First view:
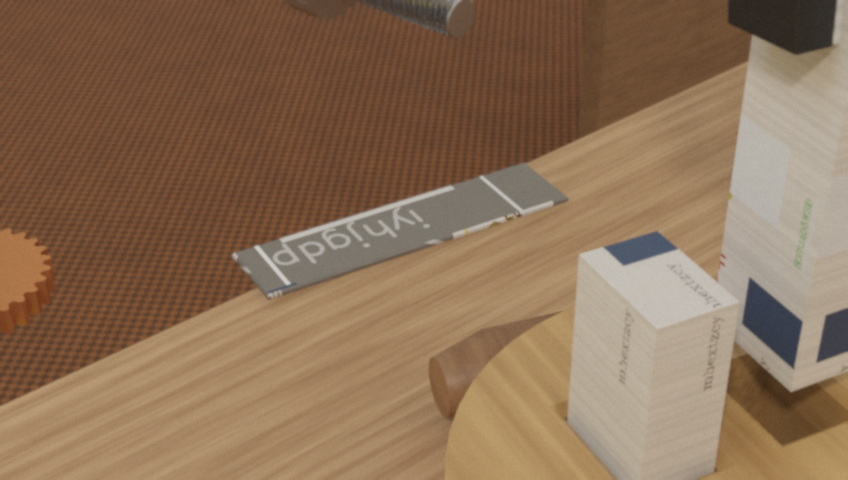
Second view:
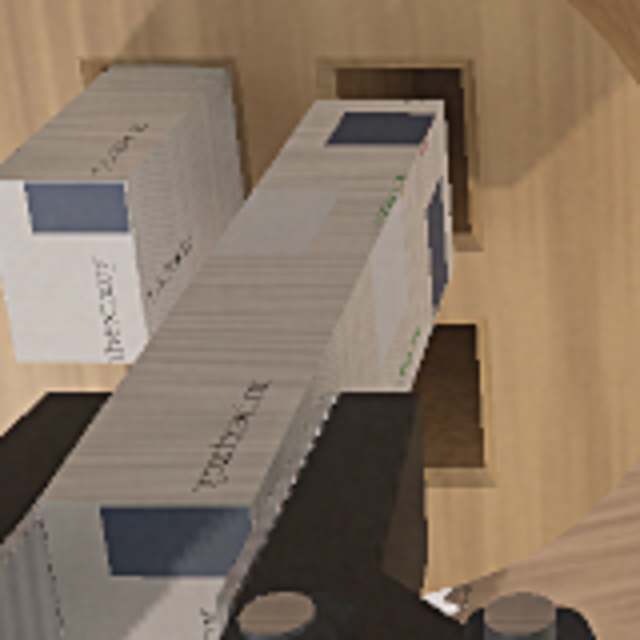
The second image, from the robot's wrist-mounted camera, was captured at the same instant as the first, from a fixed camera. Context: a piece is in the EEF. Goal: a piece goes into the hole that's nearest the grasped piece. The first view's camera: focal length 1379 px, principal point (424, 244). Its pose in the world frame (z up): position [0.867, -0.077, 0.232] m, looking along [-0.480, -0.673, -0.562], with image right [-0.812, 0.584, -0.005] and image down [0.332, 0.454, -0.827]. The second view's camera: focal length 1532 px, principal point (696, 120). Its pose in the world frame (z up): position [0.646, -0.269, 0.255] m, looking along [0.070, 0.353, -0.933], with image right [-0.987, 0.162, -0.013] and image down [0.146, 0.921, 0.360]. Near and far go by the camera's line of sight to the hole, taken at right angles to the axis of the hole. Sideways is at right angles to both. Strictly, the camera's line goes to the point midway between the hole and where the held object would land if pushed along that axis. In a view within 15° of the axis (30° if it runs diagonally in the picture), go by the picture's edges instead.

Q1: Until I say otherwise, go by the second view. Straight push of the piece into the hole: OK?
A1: Yes. It's lined up and straight, so guide it straight in.
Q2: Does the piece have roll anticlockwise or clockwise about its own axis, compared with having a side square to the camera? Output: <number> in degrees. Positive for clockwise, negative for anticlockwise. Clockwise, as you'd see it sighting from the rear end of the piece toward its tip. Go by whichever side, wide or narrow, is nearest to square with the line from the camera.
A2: -28
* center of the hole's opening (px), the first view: (778, 384)
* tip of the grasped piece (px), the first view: (784, 343)
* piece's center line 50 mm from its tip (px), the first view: (829, 99)
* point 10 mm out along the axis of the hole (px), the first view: (786, 342)
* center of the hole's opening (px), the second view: (401, 157)
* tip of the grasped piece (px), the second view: (387, 183)
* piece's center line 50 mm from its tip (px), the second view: (283, 390)
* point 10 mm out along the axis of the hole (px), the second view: (386, 187)
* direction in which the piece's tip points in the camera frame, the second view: [0.01, -0.36, 0.93]
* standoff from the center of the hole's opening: 9 mm
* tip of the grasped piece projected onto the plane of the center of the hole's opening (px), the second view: (401, 155)
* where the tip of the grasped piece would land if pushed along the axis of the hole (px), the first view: (777, 383)
